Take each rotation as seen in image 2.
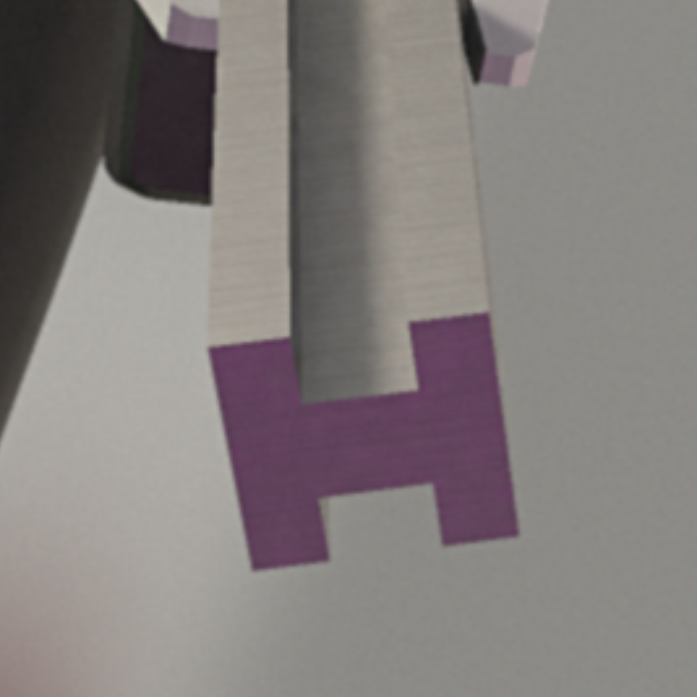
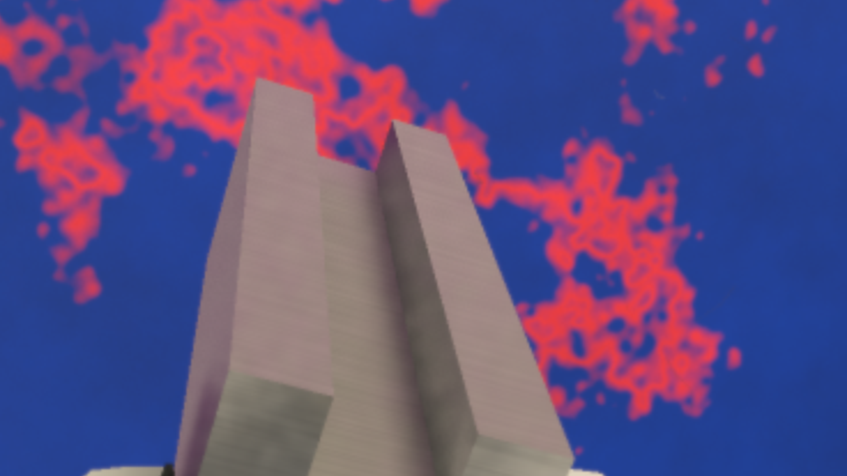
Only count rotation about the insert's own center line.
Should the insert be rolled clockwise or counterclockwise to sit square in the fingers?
counterclockwise
